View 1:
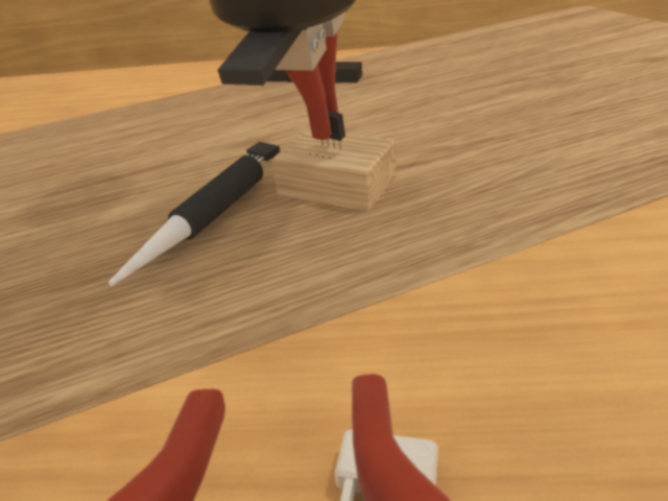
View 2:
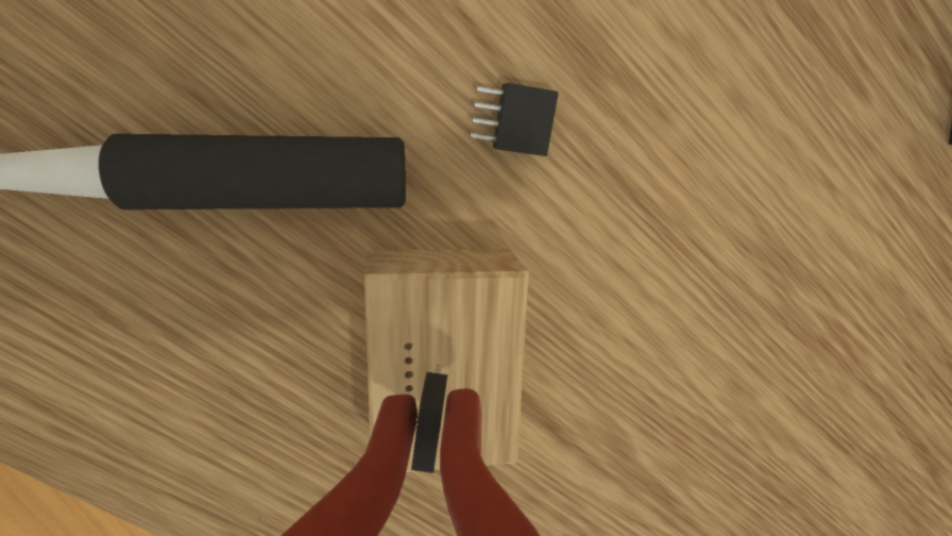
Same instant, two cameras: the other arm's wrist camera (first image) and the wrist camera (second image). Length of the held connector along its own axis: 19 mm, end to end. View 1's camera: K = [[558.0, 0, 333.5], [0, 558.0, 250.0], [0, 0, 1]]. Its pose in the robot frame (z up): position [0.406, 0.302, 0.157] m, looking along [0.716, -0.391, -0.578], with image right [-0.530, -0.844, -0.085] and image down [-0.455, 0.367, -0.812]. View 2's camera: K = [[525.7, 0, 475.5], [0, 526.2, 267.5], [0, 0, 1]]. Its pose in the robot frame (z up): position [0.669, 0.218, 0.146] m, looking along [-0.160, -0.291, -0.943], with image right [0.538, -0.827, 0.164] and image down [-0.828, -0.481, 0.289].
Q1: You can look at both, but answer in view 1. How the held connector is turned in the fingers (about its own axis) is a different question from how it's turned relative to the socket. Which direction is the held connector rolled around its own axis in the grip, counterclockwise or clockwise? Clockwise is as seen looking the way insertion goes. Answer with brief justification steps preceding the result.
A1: Across its tip, its midline runs from (321, 143) to (342, 149)
Square in the fingers, that would run from (320, 145) to (343, 147)
So it's rolled about 15° clockwise
Answer: clockwise

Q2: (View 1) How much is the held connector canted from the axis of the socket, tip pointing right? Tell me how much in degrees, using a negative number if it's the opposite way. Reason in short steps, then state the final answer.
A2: Tip at (331, 146)
10 mm back along its center line: (328, 129)
If it were straight, that would be at (329, 127)
The difference has a component of 1.3 px left
At about 2.12 px/mm, that's 1.3 / 2.12 = 0.6 mm
Its tail end leans asin(0.6 / 10) = 3° that way, so its tip points right
Answer: 3

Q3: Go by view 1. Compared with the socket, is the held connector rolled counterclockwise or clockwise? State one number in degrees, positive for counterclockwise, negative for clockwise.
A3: -7

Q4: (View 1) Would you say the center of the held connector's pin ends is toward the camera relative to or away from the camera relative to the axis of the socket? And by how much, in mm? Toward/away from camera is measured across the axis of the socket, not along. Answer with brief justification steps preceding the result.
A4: View 1: tip at (331, 146), socket at (319, 155)
View 2: tip at (435, 387), socket at (409, 368)
Let g be the gap along the axis, d the offset away from view 1's camera, and s the offset to the right in view 1
s ≈ 6.2 mm
In view 1 it looks 3.6 mm out along the axis: 0.9 g + 0.43 d - 0.01 s = 3.6
In view 2 it looks 5.5 mm across the axis (right is positive): 0.9 d + 0.43 s = 5.5
Solving: g = 2.6 mm, d = 3.1 mm
Answer: 3.1 mm away

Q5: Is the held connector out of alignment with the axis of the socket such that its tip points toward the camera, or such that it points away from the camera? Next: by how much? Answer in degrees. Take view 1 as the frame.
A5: 10° away
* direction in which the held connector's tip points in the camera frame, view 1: [0.13, 0.69, 0.71]
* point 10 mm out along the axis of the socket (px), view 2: (411, 390)
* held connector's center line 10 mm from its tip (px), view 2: (431, 413)
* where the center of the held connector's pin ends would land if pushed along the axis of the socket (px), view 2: (434, 381)
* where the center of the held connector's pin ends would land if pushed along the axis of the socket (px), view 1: (332, 151)

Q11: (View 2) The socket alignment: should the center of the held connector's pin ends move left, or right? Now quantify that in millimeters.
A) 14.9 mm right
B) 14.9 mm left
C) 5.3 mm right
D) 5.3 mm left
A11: D

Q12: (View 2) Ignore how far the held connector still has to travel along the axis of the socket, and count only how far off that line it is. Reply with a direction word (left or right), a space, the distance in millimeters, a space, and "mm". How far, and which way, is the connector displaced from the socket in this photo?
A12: right 5.3 mm
